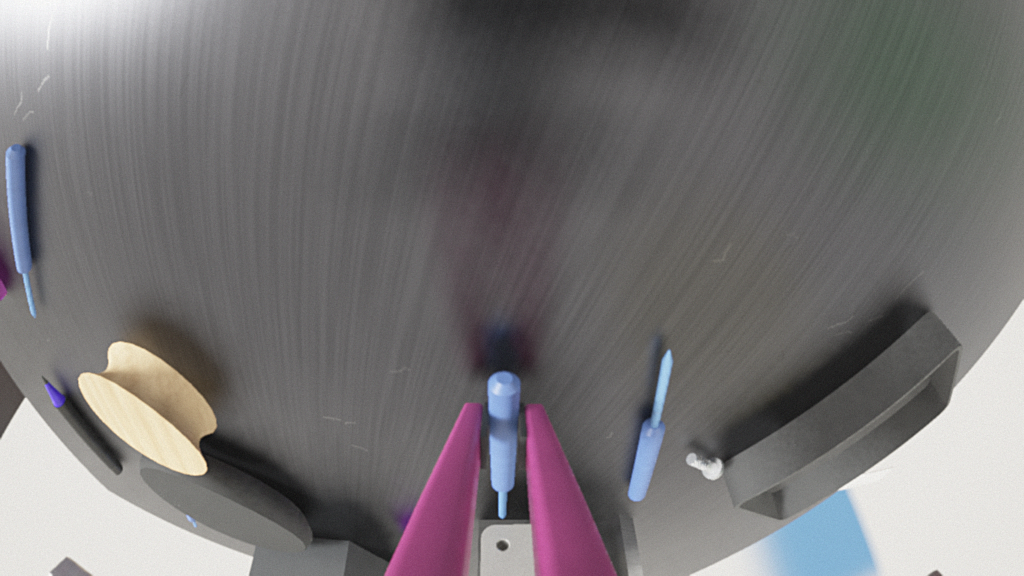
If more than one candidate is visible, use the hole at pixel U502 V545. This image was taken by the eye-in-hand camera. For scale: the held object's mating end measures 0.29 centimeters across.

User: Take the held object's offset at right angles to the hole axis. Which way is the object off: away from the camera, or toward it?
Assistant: away
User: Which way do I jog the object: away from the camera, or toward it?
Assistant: toward
